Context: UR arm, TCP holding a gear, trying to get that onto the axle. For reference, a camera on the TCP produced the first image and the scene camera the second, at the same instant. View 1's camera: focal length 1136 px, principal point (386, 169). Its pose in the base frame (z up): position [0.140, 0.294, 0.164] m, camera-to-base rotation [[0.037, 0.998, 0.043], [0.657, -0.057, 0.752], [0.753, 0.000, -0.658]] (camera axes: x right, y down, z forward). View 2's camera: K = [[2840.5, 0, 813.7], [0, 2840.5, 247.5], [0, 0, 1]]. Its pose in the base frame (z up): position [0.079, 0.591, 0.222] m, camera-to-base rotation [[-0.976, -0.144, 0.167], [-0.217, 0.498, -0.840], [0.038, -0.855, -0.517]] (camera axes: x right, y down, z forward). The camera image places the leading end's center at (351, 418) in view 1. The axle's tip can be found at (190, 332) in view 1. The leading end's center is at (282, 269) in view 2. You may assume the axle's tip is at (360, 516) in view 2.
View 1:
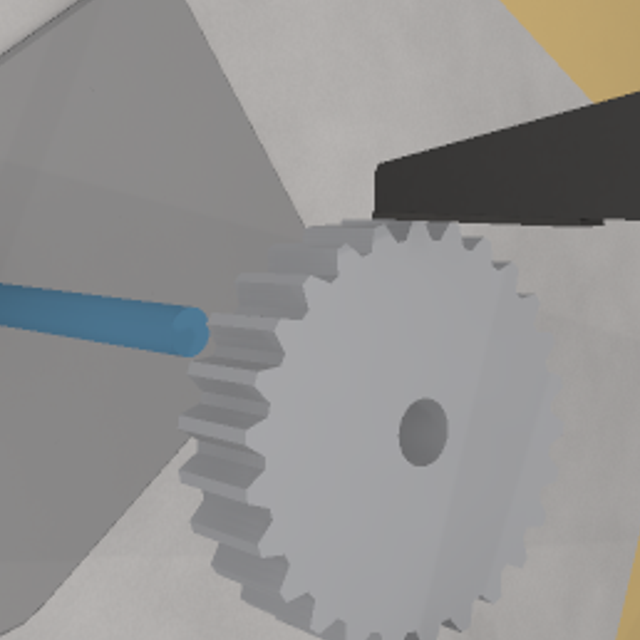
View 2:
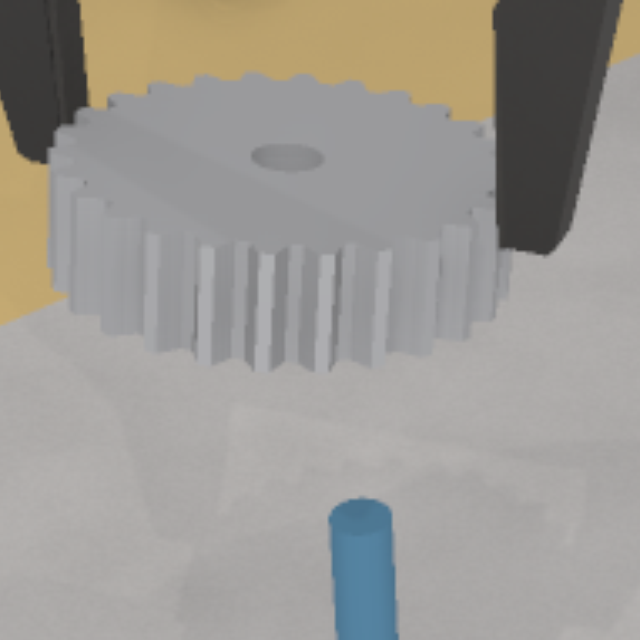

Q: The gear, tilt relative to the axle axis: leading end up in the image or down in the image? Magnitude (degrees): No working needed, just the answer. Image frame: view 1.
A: Down, 1°
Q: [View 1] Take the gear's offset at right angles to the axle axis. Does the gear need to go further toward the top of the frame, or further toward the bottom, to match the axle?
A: Further toward the top
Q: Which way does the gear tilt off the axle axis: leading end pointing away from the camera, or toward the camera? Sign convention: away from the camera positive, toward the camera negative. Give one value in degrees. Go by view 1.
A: 8
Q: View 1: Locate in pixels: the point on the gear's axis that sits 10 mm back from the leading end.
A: (414, 430)
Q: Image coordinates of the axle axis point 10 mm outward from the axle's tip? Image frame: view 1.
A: (245, 340)
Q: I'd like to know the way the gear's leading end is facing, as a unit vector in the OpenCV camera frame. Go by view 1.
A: [-0.65, 0.05, 0.76]
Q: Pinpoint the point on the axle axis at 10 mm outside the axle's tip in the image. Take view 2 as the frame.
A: (355, 432)
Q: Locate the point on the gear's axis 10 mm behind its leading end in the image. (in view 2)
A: (286, 170)
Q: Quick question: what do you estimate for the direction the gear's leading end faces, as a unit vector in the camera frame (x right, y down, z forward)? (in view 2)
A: [-0.12, 0.91, 0.41]
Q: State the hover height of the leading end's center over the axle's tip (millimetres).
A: 26.9 mm
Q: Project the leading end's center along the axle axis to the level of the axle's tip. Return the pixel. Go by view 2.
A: (298, 502)
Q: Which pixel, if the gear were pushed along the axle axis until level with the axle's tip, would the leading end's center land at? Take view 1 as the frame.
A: (189, 386)
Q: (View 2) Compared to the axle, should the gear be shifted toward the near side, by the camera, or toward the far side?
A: Toward the near side, 3.1 mm.
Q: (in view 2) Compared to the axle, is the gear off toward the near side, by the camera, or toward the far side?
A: Toward the far side, 3.1 mm.
